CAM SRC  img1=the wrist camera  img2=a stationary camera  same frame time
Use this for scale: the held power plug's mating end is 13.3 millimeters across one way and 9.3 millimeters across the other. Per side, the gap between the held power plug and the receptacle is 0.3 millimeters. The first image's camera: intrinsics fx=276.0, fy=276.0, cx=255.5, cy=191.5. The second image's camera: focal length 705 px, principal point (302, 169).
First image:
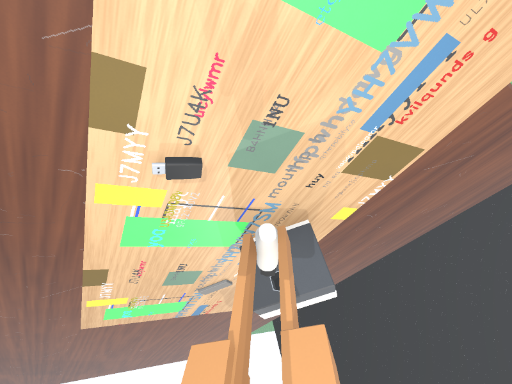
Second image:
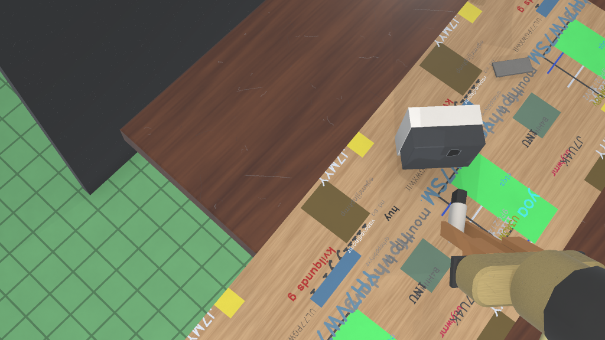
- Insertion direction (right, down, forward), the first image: [0.26, 0.51, 0.82]
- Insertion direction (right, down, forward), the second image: [-0.07, -0.93, 0.35]
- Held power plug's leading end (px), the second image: (460, 191)
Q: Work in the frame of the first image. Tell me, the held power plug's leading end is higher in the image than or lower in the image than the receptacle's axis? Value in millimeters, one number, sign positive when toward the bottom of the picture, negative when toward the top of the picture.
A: -1
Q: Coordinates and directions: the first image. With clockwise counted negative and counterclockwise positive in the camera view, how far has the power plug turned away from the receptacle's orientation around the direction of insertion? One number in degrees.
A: -7°
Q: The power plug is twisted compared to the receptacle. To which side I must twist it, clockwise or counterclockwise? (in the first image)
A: Counterclockwise
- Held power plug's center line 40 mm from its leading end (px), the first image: (267, 237)
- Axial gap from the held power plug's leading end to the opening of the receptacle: 36 mm
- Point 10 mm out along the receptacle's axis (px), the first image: (275, 277)
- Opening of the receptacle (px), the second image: (453, 152)
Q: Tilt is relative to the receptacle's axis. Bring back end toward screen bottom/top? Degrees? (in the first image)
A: Toward screen bottom, 5°
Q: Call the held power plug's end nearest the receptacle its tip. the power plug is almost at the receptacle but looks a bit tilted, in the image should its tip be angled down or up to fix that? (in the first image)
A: its tip should be angled up.
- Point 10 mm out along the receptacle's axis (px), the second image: (455, 163)
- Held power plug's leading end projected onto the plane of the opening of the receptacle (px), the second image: (454, 153)
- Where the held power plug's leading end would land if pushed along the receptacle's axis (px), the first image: (277, 280)
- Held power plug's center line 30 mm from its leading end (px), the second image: (456, 224)
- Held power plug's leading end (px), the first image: (266, 266)
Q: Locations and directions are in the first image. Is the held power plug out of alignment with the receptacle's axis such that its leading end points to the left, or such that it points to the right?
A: Left
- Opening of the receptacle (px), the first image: (278, 281)
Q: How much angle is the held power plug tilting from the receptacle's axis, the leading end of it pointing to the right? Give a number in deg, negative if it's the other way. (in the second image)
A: 15
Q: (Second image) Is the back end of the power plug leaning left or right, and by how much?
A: Left, 15°
